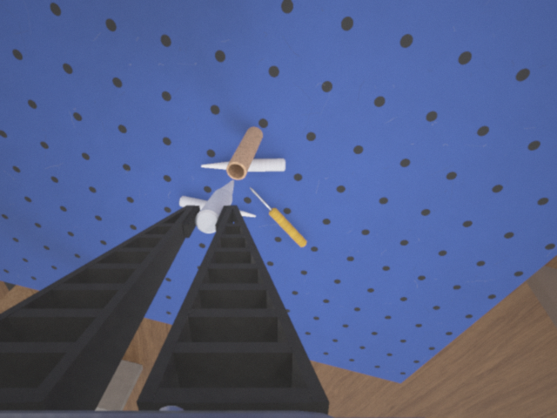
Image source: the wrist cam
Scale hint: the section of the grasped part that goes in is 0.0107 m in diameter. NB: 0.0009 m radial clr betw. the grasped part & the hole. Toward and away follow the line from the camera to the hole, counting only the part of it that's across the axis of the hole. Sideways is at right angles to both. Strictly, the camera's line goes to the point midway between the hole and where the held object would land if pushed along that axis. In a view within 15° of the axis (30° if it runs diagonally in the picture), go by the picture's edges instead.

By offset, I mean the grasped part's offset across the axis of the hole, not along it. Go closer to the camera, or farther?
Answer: Closer.

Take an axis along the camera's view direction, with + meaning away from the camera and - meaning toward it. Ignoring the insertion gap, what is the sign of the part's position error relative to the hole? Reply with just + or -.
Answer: +

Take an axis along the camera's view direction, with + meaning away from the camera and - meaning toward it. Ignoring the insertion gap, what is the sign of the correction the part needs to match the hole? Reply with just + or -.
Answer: -

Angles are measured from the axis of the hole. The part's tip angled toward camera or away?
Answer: away

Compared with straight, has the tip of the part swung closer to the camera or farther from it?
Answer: farther
